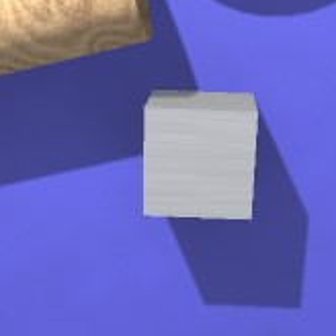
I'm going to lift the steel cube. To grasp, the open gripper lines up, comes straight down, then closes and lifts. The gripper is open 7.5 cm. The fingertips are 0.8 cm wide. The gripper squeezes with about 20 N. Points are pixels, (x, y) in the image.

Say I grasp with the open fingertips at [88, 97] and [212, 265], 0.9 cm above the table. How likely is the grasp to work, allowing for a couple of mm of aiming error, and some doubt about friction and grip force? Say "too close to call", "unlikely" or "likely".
unlikely
